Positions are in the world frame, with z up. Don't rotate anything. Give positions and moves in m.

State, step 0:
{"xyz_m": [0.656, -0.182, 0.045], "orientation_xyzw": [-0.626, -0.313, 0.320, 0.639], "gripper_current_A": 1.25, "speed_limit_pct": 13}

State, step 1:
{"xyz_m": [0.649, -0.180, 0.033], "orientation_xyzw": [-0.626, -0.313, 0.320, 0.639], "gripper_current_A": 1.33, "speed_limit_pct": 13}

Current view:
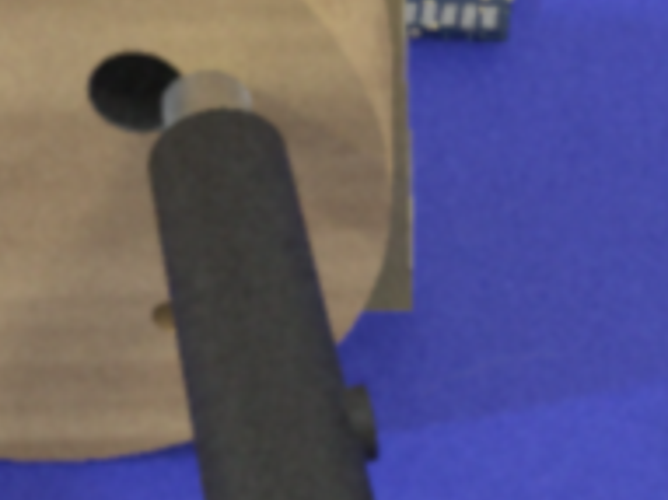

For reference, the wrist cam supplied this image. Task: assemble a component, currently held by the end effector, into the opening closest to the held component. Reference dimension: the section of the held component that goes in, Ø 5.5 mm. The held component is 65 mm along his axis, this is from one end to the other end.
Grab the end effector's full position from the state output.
[0.649, -0.180, 0.033]
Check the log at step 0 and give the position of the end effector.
[0.656, -0.182, 0.045]
